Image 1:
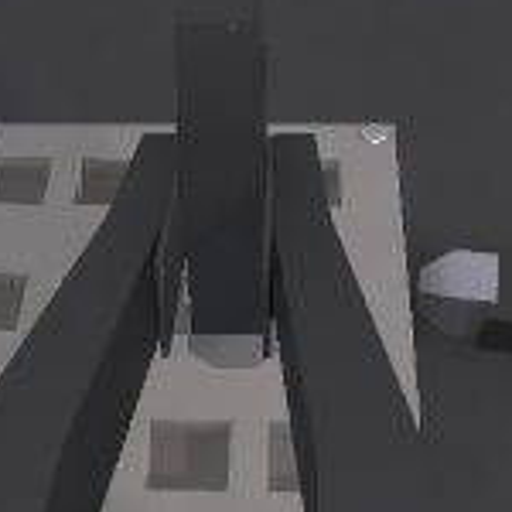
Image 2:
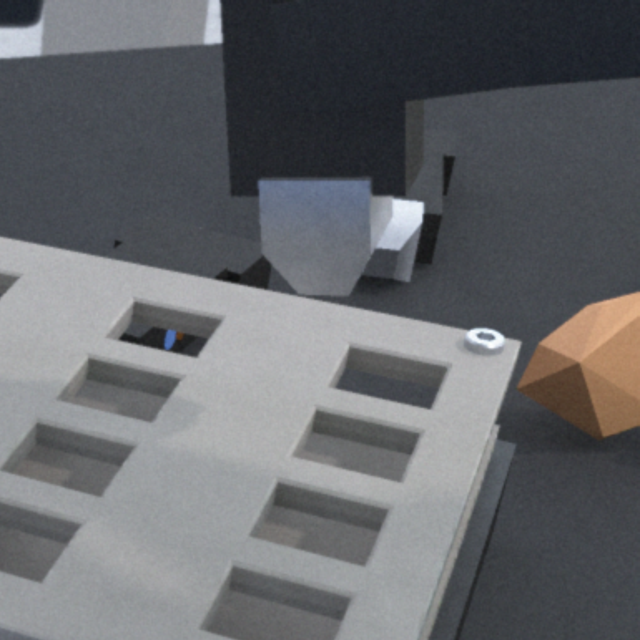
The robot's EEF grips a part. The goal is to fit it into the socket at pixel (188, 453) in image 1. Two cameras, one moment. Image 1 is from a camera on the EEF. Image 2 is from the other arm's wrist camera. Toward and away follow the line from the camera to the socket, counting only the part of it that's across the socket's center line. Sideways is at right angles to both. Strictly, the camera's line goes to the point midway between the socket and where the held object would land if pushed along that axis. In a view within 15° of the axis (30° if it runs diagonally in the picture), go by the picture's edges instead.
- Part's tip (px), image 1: [236, 355]
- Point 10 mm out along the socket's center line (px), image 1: [184, 427]
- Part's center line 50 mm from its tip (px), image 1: [226, 135]
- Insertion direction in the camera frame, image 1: [0.00, 0.74, 0.67]
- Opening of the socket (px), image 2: [356, 442]
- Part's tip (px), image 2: [329, 285]
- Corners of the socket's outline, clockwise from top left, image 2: [316, 406], [421, 430], [400, 480], [291, 454]
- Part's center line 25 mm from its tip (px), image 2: [325, 132]
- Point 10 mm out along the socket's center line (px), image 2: [368, 387]
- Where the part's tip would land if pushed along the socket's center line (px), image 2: [308, 398]
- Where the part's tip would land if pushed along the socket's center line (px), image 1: [240, 413]
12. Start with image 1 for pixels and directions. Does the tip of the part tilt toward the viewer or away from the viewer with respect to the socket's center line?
Toward
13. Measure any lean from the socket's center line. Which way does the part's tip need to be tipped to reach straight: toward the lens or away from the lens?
Away from the lens, by 11°.
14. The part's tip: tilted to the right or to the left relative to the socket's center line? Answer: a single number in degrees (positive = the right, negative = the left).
-1
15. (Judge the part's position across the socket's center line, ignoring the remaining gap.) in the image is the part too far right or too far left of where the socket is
too far right
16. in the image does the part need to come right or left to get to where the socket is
left
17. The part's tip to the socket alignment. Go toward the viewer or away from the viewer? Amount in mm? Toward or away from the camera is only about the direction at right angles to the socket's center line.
Toward, 8.5 mm
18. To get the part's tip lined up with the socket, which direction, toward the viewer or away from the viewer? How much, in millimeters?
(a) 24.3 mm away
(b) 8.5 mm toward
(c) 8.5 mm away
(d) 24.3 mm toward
b
